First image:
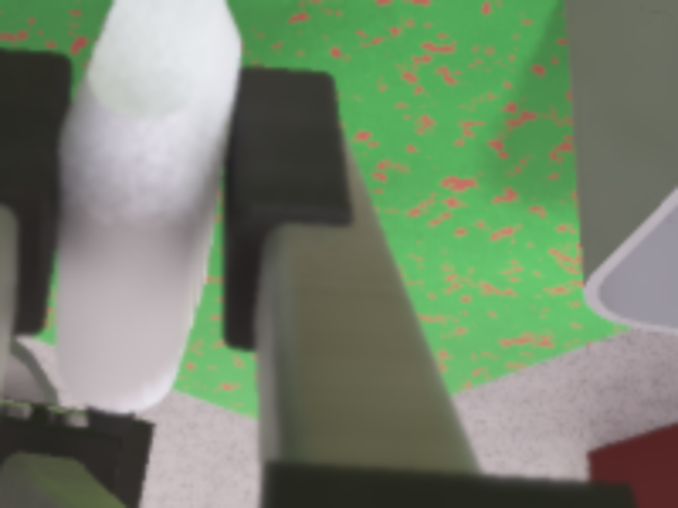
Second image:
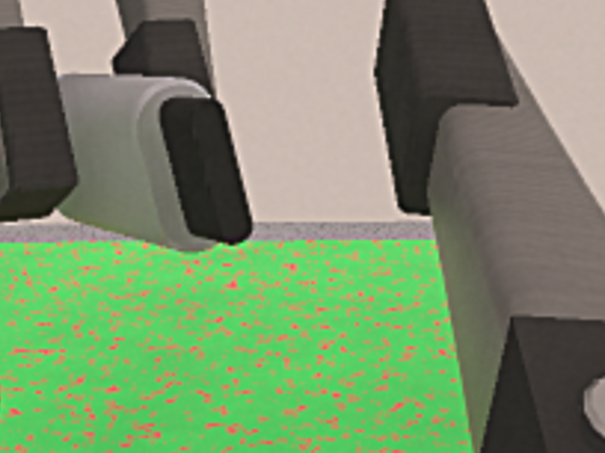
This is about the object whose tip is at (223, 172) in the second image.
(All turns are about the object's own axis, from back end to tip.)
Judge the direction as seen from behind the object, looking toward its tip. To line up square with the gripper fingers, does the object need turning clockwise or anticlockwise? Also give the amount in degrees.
Anticlockwise, 12.7 degrees

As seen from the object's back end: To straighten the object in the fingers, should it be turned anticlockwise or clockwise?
Anticlockwise

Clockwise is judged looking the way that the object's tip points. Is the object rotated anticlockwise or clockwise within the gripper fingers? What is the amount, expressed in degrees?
Clockwise, 12.7 degrees

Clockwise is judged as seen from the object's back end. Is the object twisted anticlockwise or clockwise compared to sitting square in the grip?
Clockwise
